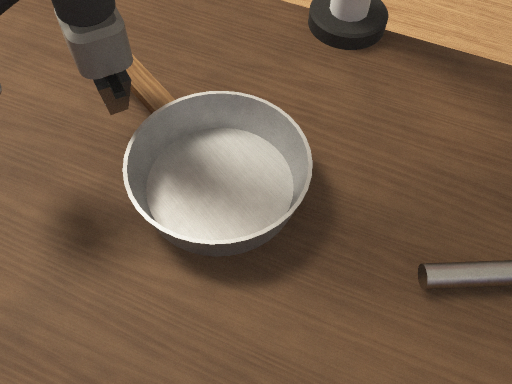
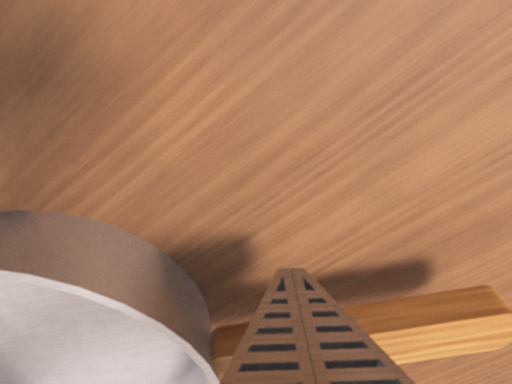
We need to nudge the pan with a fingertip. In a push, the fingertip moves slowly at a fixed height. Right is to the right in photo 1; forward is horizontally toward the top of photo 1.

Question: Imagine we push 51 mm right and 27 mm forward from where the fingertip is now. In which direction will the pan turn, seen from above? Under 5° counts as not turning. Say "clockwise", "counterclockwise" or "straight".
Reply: clockwise
